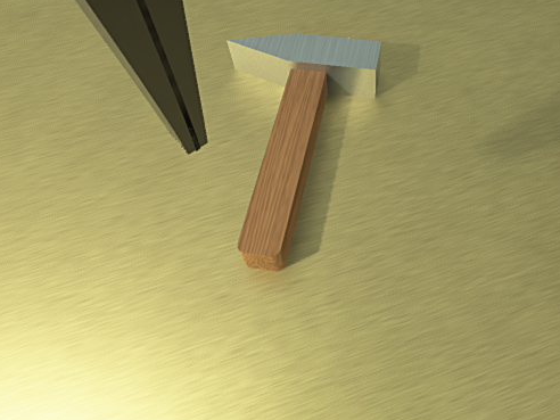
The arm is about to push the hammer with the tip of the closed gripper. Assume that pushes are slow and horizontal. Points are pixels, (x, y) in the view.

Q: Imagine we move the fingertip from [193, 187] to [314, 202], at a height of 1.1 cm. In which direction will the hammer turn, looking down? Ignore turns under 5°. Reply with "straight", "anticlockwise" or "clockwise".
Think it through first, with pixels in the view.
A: In the view, it goes mostly right.
The center of mass is at [316, 71].
The push's line passes below the center of mass.
Pushing right, below the center of mass, turns it counterclockwise.
Answer: anticlockwise
